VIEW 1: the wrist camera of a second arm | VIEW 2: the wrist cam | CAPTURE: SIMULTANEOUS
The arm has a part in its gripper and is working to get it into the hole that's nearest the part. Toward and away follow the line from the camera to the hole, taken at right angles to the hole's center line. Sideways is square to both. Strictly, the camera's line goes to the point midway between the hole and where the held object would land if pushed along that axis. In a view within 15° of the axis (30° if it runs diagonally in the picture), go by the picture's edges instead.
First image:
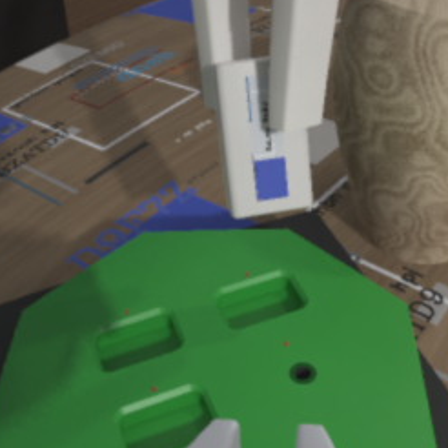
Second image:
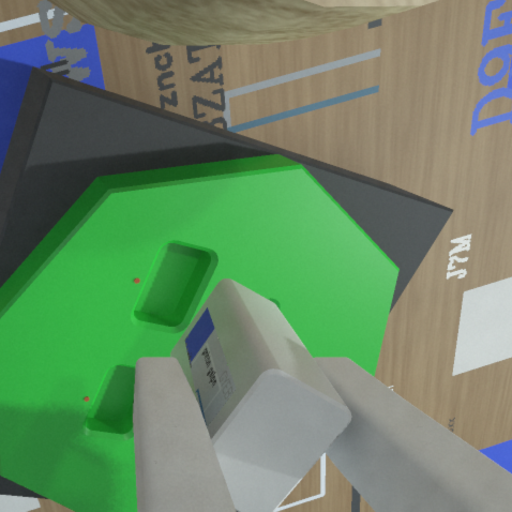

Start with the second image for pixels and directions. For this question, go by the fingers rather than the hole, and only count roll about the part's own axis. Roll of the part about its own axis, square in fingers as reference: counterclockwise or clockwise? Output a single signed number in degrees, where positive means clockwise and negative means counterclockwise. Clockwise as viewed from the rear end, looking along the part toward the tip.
+28
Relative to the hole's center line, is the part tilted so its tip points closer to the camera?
no
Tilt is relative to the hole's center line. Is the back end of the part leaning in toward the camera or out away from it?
toward
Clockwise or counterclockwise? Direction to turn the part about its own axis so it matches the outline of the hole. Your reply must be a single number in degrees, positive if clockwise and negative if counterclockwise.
-10
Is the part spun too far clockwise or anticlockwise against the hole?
clockwise
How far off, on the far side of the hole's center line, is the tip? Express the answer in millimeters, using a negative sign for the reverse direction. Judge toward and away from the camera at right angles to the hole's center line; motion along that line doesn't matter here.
-8.2
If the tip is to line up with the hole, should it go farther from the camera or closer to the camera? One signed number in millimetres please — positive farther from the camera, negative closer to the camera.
+8.2
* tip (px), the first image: (269, 206)
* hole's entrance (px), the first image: (260, 298)
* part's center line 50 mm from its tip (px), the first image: (255, 66)
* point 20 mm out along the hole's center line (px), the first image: (258, 261)
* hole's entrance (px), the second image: (174, 288)
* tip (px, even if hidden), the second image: (222, 332)
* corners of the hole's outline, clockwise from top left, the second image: (166, 242), (217, 255), (181, 331), (132, 321)
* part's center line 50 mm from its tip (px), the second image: (263, 441)
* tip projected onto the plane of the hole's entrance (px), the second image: (167, 268)
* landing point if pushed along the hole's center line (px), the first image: (270, 284)
